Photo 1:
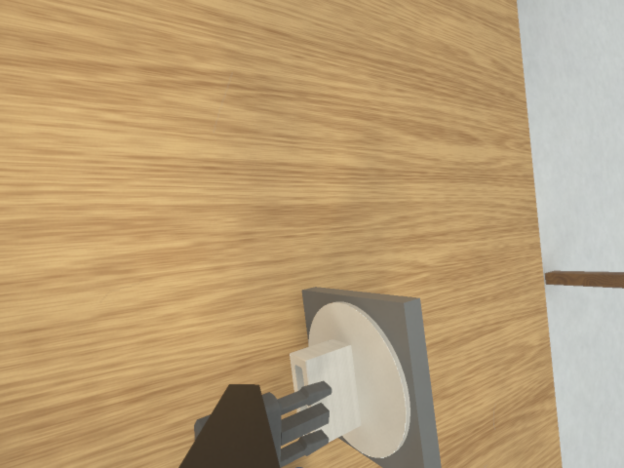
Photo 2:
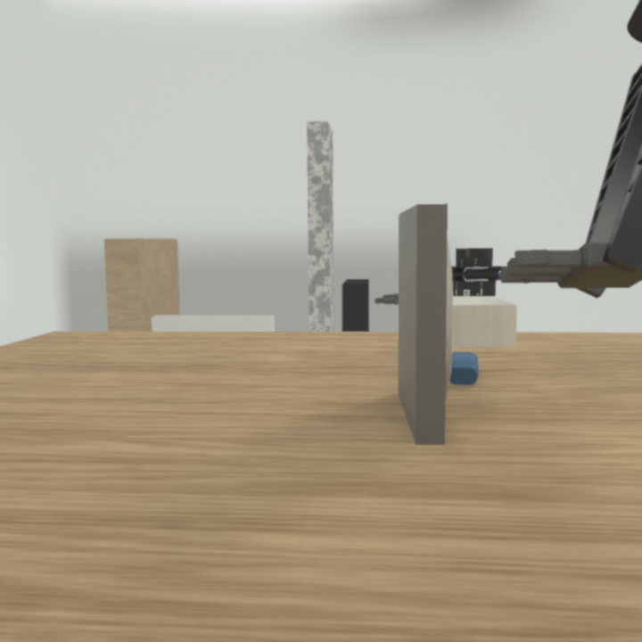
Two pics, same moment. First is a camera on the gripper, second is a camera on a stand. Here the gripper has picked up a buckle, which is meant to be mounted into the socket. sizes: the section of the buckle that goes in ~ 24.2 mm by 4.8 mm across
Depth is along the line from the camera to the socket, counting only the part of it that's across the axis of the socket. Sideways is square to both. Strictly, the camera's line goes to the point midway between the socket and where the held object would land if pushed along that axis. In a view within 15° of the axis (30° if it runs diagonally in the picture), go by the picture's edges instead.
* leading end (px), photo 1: (326, 412)
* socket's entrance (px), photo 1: (302, 399)
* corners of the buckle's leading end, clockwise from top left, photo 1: (323, 380), (332, 388), (328, 443), (320, 434)
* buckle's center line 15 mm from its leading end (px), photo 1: (287, 430)
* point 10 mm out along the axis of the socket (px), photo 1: (278, 409)
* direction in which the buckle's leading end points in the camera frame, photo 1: [0.83, -0.11, 0.54]
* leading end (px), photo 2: (508, 267)
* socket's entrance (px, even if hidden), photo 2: (504, 319)
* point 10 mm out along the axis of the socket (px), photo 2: (536, 319)
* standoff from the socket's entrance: 0.6 mm
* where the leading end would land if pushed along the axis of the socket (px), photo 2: (506, 267)
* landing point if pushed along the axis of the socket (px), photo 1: (327, 411)

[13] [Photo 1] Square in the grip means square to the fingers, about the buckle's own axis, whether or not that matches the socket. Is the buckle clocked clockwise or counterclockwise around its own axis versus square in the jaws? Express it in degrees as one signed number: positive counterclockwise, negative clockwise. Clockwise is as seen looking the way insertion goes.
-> 0

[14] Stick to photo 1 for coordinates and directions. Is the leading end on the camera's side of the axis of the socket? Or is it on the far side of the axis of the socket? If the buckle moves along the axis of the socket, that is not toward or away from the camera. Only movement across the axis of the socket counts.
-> camera's side

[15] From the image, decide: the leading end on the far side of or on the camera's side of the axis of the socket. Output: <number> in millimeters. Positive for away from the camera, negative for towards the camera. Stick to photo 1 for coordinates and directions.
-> -15.1

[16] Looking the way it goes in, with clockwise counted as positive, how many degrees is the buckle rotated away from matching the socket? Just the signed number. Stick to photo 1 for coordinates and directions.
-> +17

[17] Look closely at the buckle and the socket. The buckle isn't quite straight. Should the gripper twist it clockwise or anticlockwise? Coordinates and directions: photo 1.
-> anticlockwise

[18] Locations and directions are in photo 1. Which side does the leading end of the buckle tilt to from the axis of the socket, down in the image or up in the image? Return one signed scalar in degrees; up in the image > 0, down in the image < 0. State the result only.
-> 0
